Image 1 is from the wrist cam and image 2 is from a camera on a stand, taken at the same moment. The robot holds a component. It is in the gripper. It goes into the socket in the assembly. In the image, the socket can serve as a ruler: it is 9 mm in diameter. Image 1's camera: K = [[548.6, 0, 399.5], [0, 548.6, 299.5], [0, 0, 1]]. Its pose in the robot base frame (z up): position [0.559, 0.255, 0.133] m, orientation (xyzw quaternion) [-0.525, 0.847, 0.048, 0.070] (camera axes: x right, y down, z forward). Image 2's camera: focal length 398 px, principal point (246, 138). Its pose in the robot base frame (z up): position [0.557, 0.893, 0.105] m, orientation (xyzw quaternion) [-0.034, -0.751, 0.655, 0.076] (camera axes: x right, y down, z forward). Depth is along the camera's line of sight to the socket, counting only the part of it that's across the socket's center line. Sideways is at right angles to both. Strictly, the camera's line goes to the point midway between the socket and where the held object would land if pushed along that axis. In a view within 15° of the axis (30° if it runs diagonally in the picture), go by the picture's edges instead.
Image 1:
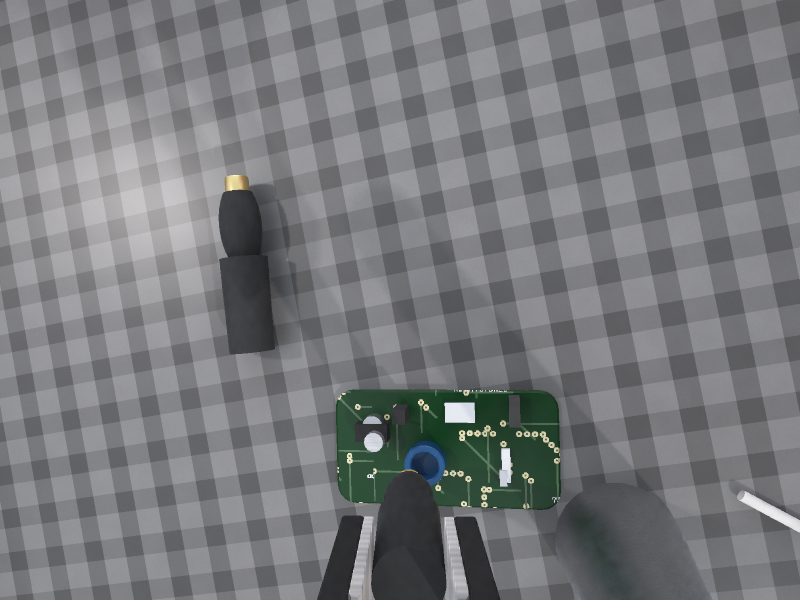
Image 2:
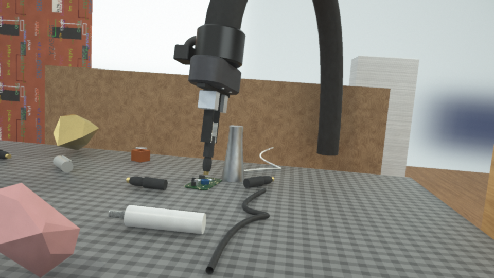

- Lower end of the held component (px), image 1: (409, 481)
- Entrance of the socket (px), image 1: (424, 466)
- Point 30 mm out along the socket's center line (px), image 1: (409, 501)
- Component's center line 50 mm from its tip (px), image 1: (408, 562)
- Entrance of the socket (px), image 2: (205, 179)
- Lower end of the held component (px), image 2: (205, 174)
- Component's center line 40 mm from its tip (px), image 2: (209, 148)
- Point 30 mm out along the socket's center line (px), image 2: (206, 160)
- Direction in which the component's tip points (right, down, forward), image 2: [-0.11, 0.99, -0.02]
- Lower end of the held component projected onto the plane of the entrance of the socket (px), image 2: (205, 180)
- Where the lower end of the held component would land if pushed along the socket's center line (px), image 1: (413, 472)

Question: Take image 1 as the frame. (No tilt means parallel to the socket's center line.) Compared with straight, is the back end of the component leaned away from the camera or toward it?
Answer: Toward the camera

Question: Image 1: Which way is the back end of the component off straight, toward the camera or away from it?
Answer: Toward the camera, by 4°.

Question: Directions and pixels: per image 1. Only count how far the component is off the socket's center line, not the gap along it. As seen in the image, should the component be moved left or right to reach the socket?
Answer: Right

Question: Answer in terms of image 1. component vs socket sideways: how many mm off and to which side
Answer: 2 mm, left

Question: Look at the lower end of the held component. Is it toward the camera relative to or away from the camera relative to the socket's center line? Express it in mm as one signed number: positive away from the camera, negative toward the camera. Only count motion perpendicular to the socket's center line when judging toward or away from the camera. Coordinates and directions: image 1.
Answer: 3

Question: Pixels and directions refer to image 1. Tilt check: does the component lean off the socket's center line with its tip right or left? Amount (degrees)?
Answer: Left, 8 degrees

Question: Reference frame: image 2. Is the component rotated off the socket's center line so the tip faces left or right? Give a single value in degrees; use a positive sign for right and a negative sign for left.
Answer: -3

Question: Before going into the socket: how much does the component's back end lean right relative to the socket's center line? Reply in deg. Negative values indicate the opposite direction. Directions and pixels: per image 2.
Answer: 3
